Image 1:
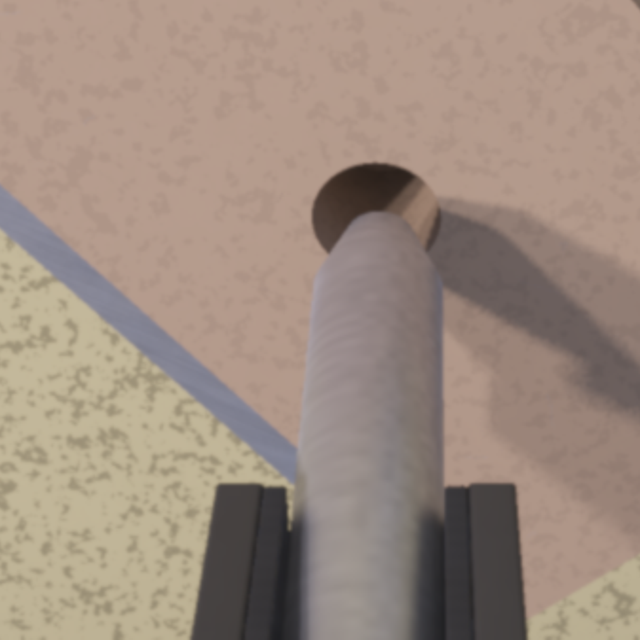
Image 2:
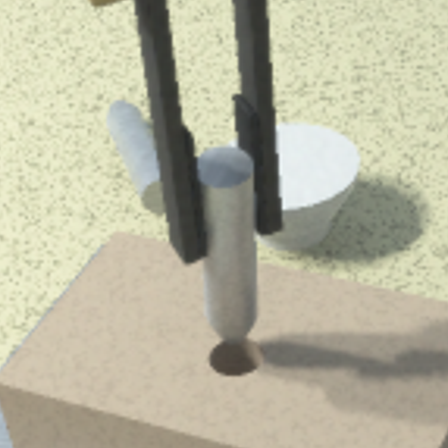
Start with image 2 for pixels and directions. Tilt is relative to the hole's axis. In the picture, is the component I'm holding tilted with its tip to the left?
Yes
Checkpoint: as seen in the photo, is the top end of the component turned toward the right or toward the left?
right
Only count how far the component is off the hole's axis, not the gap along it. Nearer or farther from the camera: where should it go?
nearer
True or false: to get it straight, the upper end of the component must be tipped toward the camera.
False
